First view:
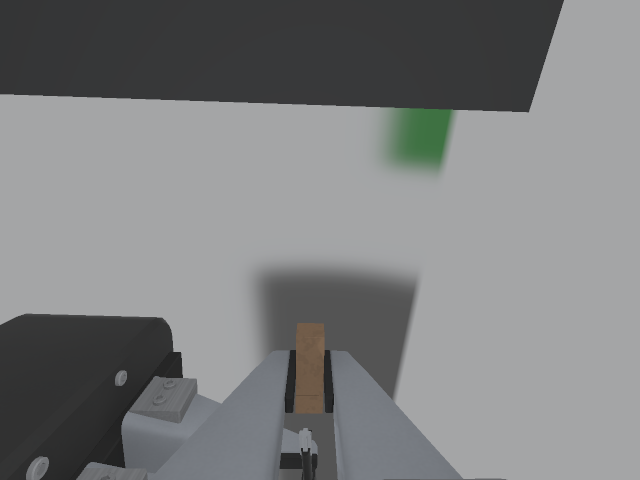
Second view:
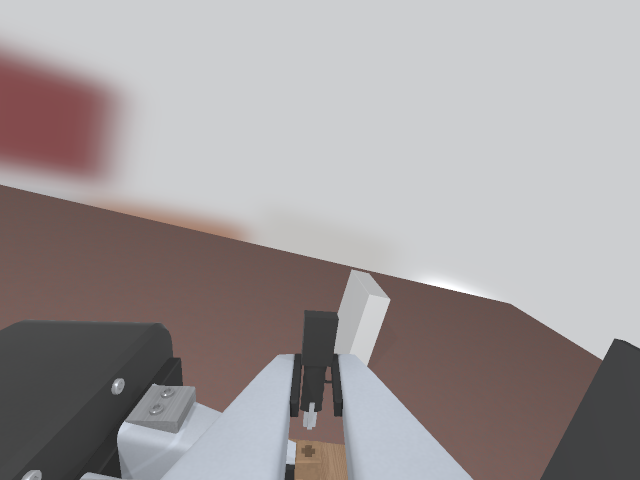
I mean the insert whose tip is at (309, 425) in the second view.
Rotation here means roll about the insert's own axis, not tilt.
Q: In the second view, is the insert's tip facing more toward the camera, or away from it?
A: Away
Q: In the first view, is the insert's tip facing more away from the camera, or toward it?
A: Toward
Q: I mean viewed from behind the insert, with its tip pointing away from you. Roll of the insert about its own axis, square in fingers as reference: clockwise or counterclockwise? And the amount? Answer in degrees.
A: Counterclockwise, 5°
